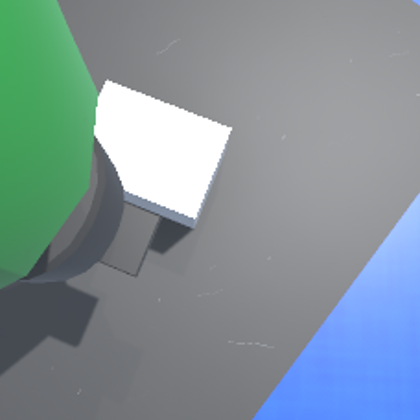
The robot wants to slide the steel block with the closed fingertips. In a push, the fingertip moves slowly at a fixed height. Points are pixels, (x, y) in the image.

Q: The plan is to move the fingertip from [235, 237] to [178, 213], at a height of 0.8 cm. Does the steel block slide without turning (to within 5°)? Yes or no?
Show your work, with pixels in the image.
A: In the image, it goes mostly left.
The center of mass is at [152, 158]. Projected to the push's height, it's at [155, 165].
The push's line passes below the center of mass.
Pushing left, below the center of mass, turns it clockwise.
Answer: No
